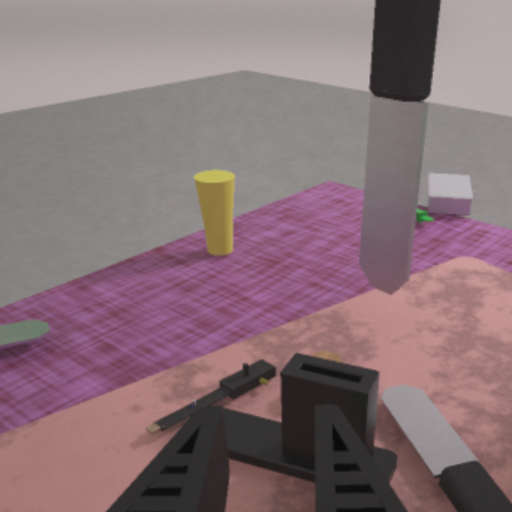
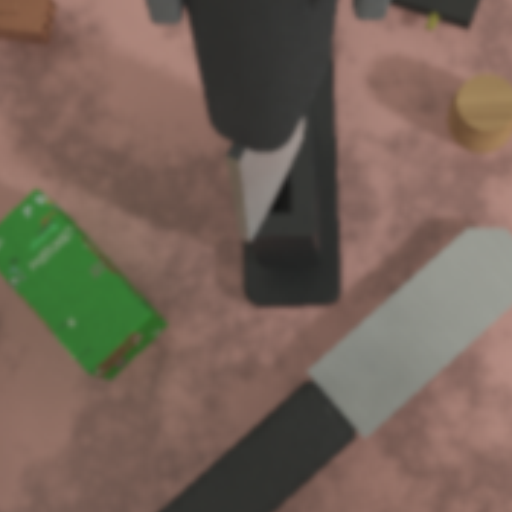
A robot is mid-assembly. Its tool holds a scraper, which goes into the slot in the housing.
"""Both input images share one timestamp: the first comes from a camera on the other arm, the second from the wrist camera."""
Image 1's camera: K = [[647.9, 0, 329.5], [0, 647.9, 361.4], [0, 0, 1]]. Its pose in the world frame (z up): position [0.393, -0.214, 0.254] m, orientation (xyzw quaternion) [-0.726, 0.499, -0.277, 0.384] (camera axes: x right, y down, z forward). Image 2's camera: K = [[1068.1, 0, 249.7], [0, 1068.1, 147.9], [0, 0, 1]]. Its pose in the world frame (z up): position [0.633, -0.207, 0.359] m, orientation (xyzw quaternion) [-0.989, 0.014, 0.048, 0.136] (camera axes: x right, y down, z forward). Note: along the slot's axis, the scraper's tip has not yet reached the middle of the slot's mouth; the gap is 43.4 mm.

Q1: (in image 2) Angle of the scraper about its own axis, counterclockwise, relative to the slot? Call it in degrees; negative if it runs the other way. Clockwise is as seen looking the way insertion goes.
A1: -27

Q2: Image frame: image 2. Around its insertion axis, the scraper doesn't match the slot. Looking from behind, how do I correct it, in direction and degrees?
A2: Counter-clockwise by 27°

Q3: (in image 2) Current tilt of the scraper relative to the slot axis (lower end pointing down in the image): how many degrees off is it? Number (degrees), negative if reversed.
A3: 0

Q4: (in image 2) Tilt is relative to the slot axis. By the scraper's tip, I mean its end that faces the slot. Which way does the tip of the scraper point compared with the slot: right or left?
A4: Left

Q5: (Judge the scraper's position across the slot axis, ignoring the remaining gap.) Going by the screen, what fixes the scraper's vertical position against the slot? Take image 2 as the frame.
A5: Bring it higher

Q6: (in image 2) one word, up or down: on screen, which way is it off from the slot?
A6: down
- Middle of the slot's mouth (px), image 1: [330, 371]
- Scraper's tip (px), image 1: [381, 290]
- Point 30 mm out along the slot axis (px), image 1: [331, 312]
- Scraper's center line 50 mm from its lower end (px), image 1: [393, 161]
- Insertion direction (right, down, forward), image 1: [-0.02, 0.83, 0.55]
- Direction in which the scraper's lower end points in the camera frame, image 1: [-0.04, 0.87, 0.49]
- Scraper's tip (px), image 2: [271, 196]
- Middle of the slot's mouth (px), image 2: [277, 158]
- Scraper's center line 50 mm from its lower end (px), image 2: [270, 128]
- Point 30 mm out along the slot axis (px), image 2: [267, 124]
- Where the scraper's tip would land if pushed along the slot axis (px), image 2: [285, 234]
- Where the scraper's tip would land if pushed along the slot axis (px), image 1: [375, 379]
